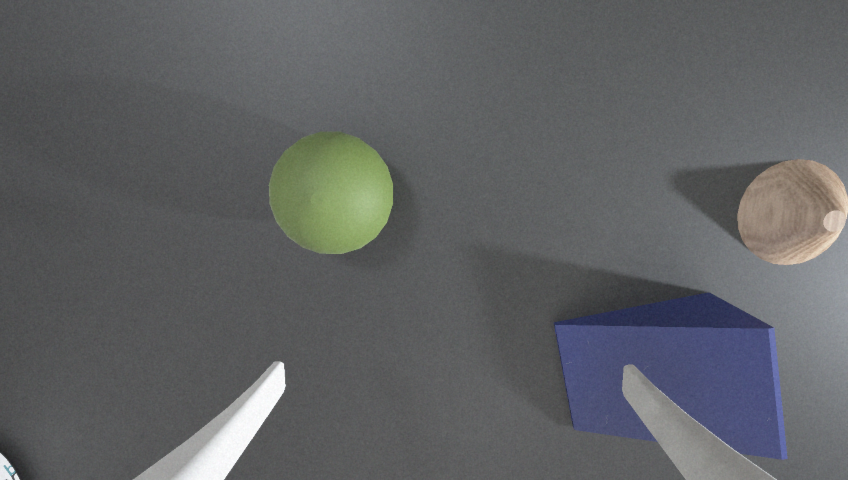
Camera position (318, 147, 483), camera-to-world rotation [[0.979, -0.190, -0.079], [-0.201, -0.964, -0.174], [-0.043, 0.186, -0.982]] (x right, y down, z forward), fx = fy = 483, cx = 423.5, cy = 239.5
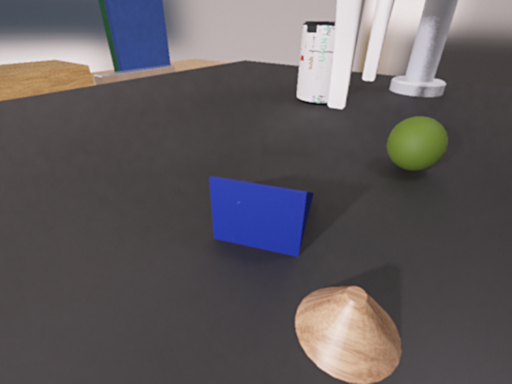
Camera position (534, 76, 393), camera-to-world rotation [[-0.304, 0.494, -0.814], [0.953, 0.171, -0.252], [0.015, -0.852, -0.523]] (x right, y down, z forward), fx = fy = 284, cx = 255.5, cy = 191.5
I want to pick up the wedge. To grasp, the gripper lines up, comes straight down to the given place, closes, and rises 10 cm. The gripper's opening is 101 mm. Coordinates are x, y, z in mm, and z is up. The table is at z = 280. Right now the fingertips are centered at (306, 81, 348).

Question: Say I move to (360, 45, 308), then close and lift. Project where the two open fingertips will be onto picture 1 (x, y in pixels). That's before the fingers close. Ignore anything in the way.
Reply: (472, 386) and (738, 389)

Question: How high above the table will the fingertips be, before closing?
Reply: 28 mm

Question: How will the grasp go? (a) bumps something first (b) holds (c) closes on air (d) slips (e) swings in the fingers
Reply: a

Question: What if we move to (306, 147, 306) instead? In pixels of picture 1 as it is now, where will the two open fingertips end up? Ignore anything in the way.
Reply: (276, 154) and (555, 152)

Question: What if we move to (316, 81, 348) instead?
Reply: (313, 369) and (654, 373)
